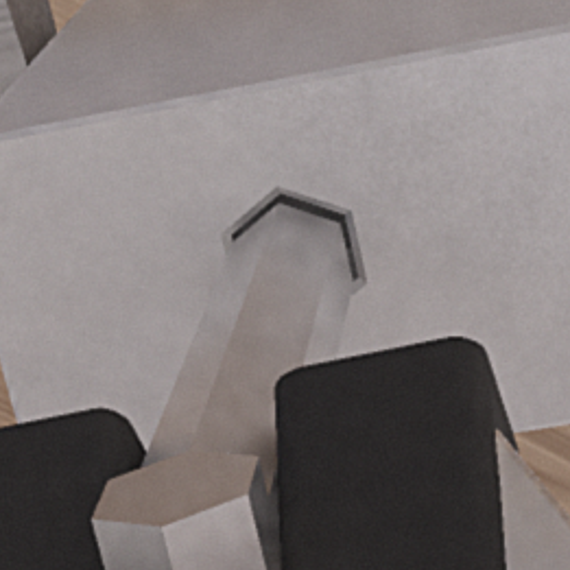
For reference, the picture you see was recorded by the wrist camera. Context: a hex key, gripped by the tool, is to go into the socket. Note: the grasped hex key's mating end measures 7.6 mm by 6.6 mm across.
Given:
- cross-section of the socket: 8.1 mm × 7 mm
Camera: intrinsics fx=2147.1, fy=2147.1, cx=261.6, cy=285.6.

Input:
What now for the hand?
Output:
It's lined up and straight, so guide it straight in.
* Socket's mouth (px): (294, 258)
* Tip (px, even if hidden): (293, 260)
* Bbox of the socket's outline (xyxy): [231, 198, 356, 318]
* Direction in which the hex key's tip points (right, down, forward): [0.11, -0.33, 0.94]
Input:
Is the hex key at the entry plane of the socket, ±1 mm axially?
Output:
Yes
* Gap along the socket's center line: 0.2 mm
